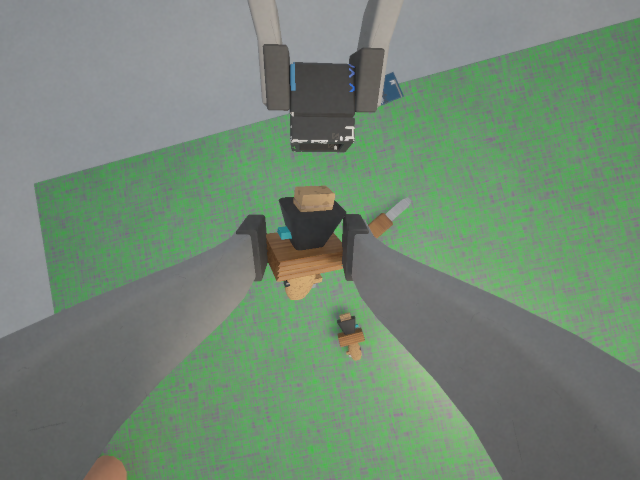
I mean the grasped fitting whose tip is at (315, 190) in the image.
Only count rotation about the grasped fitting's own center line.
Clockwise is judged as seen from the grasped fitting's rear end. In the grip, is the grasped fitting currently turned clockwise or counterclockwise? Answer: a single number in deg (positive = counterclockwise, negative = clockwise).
-25
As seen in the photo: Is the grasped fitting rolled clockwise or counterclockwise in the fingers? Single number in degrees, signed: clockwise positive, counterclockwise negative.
-25
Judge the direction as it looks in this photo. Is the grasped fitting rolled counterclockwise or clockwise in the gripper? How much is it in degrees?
25° counterclockwise
